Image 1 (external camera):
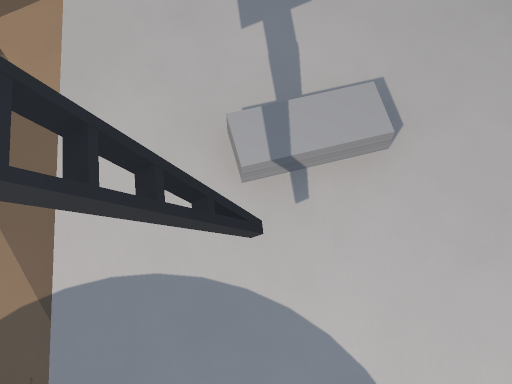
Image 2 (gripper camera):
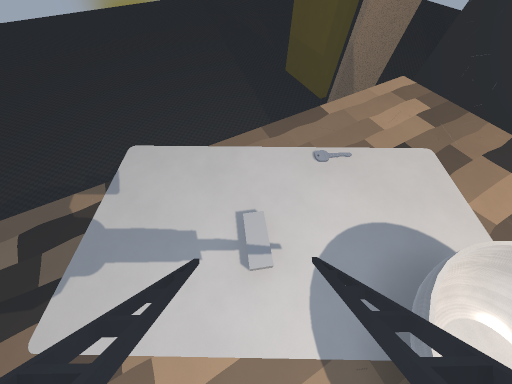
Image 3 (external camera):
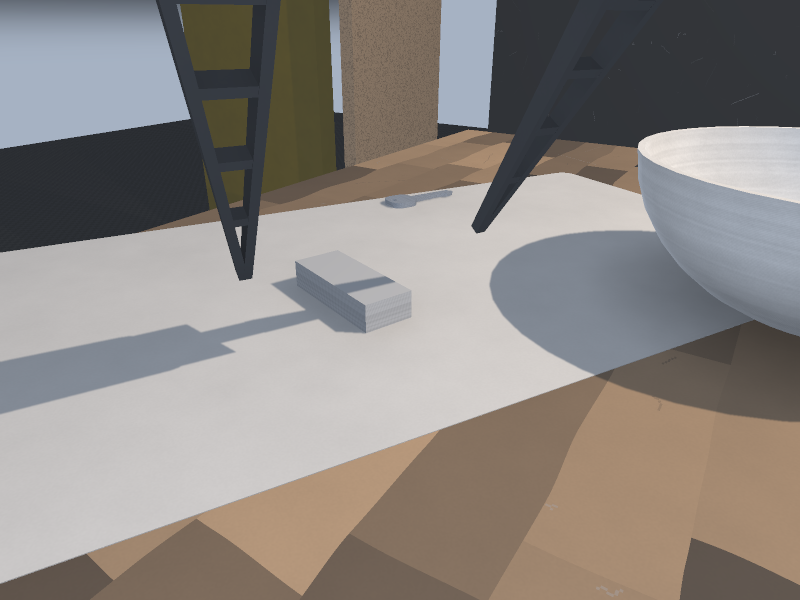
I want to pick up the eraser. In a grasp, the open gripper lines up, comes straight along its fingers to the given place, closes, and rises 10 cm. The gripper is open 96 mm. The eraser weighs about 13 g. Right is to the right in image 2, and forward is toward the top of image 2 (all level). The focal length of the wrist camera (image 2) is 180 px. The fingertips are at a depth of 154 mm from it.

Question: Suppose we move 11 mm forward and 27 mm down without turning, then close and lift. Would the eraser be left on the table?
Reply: No.

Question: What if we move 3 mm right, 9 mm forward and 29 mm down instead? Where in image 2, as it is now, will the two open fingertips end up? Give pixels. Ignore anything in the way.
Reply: [211, 257] and [305, 256]
